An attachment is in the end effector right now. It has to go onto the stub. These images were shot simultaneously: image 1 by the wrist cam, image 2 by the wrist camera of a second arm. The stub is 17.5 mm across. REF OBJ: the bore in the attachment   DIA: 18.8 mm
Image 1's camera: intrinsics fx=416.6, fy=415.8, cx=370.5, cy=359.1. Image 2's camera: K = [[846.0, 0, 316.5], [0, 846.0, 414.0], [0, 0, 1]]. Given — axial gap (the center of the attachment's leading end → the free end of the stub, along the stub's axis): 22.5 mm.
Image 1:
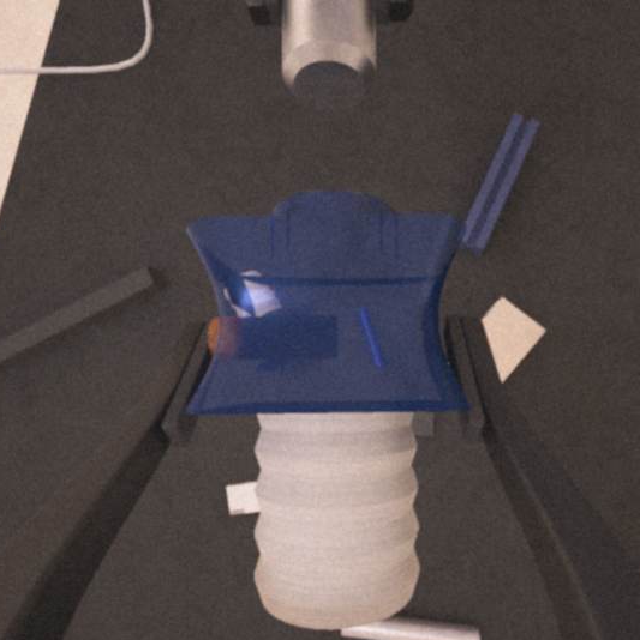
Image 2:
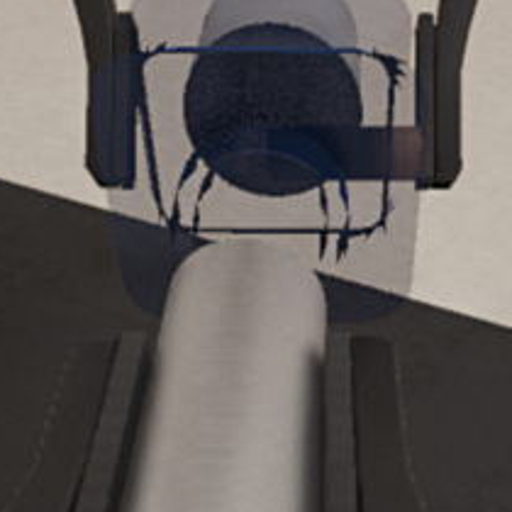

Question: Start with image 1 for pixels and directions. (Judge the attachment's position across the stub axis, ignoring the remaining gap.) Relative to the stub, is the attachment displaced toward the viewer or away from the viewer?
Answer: Away from the viewer
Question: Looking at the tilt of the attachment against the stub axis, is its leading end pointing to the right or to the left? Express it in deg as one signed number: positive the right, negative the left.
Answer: 0
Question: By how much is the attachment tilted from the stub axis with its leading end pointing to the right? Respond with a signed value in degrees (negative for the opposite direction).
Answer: 0
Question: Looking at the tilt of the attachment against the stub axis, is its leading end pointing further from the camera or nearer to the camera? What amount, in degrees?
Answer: 0°
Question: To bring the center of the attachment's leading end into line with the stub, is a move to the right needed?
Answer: no
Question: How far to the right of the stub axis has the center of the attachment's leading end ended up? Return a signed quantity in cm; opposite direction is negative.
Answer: 0.1
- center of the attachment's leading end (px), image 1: (335,217)
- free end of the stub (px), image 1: (329,88)
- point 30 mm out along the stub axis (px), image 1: (331,244)
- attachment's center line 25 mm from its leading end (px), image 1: (336,342)
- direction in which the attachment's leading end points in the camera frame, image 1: [-0.01, -1.00, 0.06]
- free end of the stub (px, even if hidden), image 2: (248,295)
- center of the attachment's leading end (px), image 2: (260,234)
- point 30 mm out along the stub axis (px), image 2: (263,168)
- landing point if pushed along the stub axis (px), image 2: (249,336)
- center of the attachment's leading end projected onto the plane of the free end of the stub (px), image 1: (334,109)
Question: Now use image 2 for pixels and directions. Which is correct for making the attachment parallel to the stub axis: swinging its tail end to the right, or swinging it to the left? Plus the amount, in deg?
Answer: 0°
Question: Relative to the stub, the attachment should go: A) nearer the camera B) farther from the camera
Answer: A
